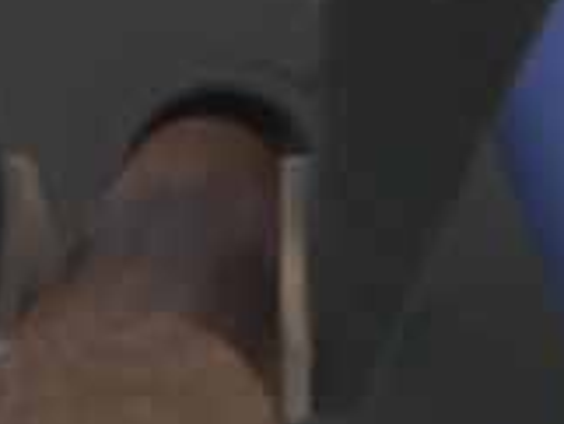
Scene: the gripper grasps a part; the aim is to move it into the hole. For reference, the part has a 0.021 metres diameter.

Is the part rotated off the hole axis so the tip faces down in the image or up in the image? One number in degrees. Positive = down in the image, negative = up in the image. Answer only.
+0.2
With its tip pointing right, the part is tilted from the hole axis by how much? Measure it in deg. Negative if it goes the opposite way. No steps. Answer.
-0.1
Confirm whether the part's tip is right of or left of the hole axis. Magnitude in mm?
2.0 mm left
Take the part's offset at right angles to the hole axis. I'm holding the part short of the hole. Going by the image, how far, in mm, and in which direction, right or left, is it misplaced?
2.0 mm, left
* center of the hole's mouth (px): (223,183)
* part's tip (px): (204,198)
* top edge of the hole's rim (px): (222,91)
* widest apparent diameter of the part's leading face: 161 px
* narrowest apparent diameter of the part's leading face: 157 px
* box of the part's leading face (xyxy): [124, 118, 285, 276]
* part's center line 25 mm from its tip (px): (192,240)
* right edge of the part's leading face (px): (285,198)
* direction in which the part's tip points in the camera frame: [0.00, -0.29, 0.96]
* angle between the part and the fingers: 39.7 degrees
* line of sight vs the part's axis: 11.2 degrees
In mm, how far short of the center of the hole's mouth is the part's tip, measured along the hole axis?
Hard to tell when looking along the axis: roughly 0 to 18 mm. A side view would settle it.
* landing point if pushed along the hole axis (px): (209,184)
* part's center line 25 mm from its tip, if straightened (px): (191,240)
